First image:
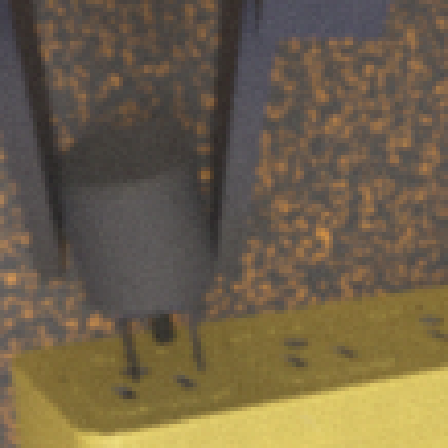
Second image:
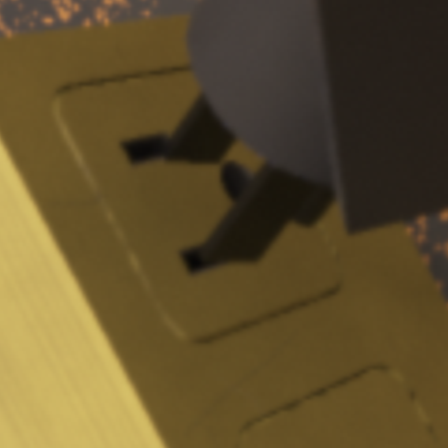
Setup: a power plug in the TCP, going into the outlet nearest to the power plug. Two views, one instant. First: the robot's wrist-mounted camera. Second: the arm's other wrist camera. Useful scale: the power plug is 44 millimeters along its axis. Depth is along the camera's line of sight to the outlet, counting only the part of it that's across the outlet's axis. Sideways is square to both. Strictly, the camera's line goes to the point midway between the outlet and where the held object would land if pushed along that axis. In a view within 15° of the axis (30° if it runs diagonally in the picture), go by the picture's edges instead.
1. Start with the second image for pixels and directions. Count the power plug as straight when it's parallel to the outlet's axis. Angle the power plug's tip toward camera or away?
toward

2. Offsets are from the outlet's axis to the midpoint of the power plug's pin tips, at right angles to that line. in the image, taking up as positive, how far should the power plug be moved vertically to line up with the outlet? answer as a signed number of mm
+3.8 mm

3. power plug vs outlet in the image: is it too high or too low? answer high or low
low

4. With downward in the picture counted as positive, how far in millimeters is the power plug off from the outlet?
+3.8 mm

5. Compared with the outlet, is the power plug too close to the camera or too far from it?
Too close

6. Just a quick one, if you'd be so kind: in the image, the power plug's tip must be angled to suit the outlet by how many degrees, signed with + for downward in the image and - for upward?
-15°

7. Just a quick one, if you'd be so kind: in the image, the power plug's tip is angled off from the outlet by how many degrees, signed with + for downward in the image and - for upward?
+15°

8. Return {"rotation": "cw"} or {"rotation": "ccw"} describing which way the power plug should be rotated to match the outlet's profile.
{"rotation": "ccw"}

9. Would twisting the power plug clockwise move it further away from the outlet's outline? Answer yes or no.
Yes

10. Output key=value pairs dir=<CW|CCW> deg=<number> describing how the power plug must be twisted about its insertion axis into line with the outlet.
dir=CCW deg=21
